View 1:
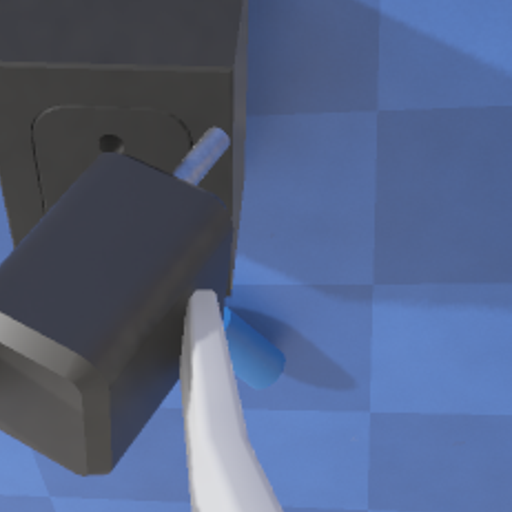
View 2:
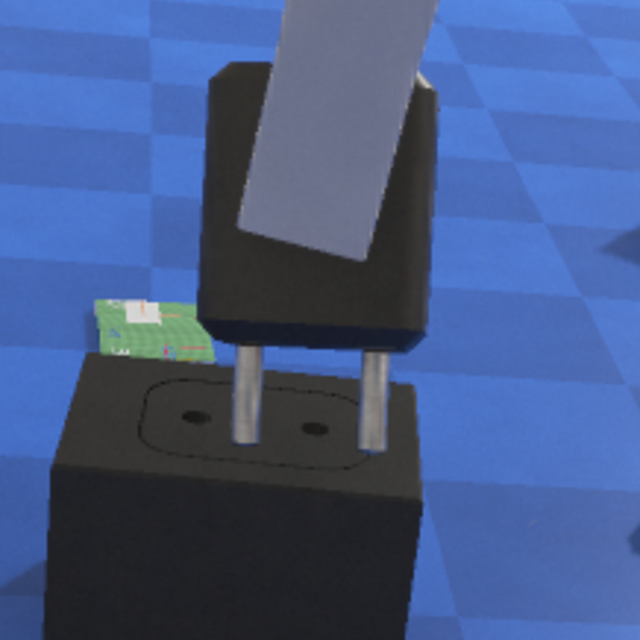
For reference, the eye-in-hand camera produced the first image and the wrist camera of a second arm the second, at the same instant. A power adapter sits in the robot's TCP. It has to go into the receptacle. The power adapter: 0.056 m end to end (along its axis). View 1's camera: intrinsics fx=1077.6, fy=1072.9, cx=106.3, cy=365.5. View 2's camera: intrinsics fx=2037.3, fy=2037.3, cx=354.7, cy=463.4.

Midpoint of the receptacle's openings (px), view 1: (115, 185)
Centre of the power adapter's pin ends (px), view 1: (216, 176)
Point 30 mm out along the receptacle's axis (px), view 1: (88, 304)
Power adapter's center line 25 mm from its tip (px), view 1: (139, 270)
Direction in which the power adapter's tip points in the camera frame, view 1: [0.55, -0.70, 0.45]
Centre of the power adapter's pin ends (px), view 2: (307, 449)
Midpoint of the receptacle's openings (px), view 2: (255, 423)
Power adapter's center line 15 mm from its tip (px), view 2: (312, 349)
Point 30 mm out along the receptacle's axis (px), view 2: (272, 246)
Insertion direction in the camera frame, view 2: [-0.11, 0.89, 0.44]
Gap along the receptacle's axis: 5.5 mm
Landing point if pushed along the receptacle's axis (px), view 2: (303, 482)
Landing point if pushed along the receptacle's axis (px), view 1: (219, 155)
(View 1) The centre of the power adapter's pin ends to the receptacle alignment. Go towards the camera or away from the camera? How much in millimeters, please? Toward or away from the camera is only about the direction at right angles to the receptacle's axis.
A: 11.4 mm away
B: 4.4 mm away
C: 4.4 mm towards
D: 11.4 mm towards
A
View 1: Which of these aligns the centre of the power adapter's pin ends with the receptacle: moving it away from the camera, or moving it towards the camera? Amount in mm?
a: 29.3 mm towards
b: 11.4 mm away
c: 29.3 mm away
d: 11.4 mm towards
b
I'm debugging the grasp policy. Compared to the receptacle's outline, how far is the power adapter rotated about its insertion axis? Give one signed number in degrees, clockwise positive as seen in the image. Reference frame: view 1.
5°
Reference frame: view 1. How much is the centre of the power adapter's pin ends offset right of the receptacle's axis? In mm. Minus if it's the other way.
+17.6
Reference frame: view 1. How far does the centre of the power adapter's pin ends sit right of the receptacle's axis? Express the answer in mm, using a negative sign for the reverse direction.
+17.6
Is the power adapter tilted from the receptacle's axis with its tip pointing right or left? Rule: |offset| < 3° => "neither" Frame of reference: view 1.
Right
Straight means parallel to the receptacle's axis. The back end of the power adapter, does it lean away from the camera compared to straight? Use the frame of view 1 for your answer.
Yes
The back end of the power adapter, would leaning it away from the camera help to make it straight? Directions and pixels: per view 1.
No
